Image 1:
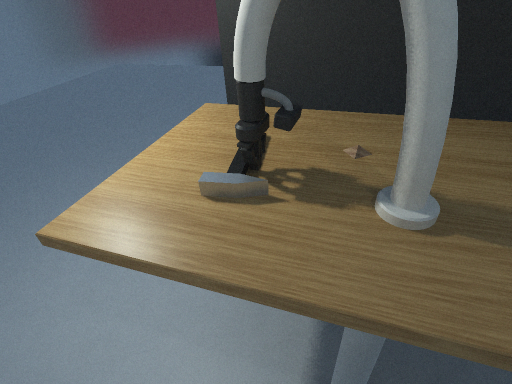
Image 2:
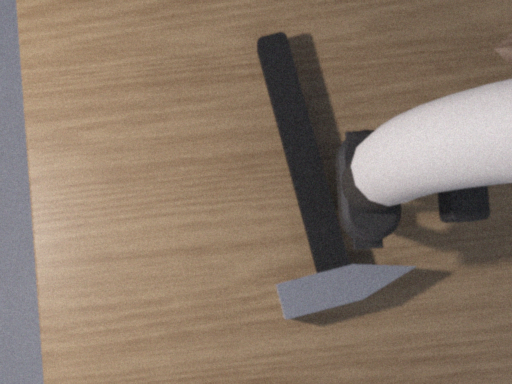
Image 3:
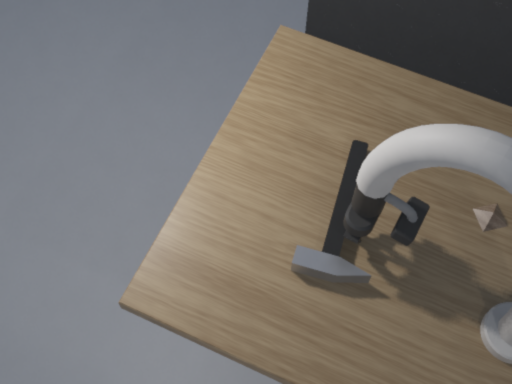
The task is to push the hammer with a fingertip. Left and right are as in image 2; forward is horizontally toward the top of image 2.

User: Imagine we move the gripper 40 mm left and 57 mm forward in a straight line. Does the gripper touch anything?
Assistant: Yes
